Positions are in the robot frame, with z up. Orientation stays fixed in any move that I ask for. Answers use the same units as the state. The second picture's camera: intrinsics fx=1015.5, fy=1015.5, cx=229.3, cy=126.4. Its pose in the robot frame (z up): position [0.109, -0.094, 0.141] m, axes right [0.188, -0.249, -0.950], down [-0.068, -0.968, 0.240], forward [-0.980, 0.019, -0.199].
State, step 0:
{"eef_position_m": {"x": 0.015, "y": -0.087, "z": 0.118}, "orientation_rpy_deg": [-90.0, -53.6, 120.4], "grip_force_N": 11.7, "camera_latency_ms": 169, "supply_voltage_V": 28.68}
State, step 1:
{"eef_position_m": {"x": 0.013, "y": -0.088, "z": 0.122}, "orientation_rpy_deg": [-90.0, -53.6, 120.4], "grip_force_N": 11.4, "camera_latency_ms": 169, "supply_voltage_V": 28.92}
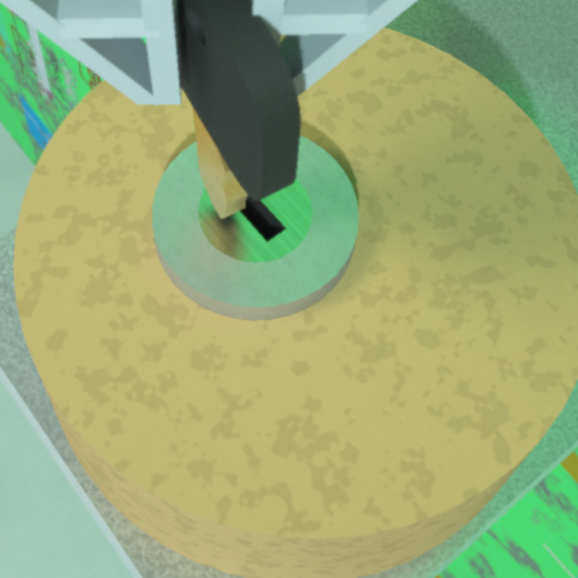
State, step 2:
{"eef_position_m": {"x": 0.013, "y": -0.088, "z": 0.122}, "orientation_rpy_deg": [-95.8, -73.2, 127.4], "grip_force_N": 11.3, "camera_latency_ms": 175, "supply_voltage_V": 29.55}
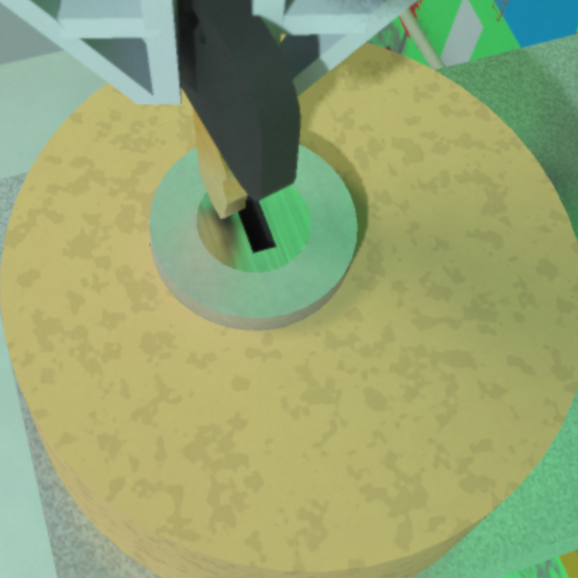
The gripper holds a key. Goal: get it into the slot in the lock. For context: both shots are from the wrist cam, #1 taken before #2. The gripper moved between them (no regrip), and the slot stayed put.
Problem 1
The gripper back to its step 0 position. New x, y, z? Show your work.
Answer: Now at {"x": 0.013, "y": -0.088, "z": 0.122}
Move by {"x": 0.002, "y": 0.001, "z": -0.004}
x: 0.013 + 0.002 = 0.015
y: -0.088 + 0.001 = -0.087
z: 0.122 - 0.004 = 0.118
Answer: {"x": 0.015, "y": -0.087, "z": 0.118}
